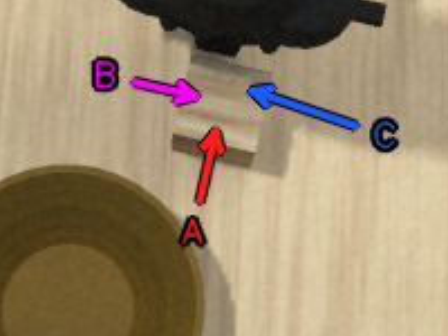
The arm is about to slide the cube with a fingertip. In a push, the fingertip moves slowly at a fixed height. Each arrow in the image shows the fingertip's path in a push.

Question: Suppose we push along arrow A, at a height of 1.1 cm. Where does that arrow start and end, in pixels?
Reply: From (199, 201) to (215, 131)

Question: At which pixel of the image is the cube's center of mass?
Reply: (220, 112)

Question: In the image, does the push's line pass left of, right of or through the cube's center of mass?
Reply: Through it

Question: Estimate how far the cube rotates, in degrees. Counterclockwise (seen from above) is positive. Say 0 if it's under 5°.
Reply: 0
